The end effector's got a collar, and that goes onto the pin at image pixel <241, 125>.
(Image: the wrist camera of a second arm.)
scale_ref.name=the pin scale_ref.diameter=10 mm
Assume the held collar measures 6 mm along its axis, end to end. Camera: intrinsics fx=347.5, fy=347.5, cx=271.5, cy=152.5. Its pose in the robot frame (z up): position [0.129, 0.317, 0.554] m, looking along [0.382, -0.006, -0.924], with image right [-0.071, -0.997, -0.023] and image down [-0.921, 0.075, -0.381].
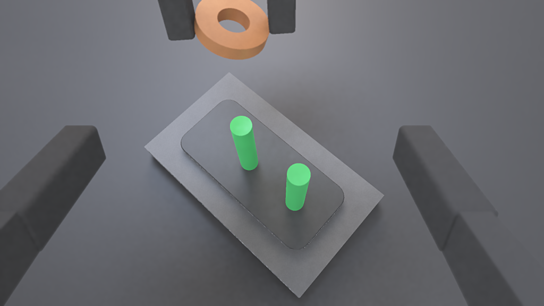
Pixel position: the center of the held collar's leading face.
(231, 31)

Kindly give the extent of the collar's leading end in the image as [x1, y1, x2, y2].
[194, 5, 266, 60]

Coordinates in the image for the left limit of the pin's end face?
(230, 127)

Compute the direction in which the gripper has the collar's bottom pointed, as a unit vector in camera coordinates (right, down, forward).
[-0.27, 0.44, 0.85]

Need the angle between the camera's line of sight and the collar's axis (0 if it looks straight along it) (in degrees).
47°

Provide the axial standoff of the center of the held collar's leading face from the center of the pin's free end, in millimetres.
34.4 mm

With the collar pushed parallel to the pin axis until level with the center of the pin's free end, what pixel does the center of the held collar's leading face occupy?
(240, 82)

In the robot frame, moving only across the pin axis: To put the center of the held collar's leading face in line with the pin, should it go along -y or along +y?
+y

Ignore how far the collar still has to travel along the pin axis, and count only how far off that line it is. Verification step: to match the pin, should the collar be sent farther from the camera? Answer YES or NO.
NO

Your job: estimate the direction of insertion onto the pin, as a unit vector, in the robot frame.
[0.00, 0.00, -1.00]

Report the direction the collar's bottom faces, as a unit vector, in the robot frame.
[-0.06, 0.30, -0.95]

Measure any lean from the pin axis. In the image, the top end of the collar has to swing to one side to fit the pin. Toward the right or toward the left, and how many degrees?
Toward the left, 18°

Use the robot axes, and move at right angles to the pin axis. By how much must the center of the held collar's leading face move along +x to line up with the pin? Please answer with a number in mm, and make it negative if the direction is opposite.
-22.7

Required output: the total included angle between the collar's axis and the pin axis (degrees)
18°
